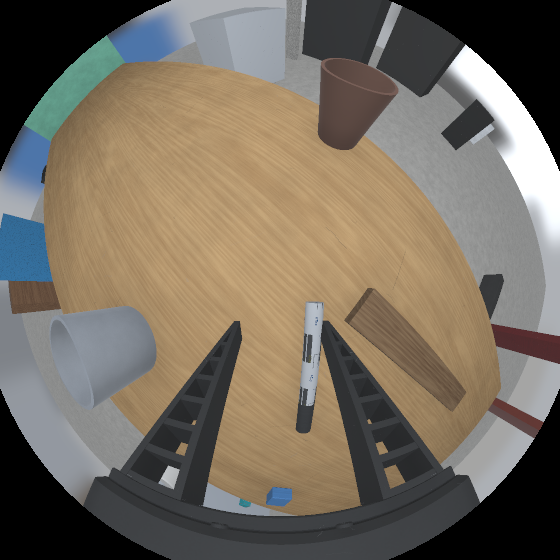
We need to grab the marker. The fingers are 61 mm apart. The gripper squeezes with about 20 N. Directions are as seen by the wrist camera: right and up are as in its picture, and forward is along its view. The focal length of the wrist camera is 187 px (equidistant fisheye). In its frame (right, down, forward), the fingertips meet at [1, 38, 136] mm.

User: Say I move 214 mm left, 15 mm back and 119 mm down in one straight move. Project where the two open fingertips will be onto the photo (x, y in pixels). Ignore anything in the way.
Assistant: [95, 399] and [123, 414]

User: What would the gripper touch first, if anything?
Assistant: The mug

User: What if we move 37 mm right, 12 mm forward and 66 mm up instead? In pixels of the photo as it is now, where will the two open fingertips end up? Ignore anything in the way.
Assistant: [289, 245] and [360, 247]

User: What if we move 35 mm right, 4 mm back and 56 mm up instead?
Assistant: [287, 255] and [366, 256]
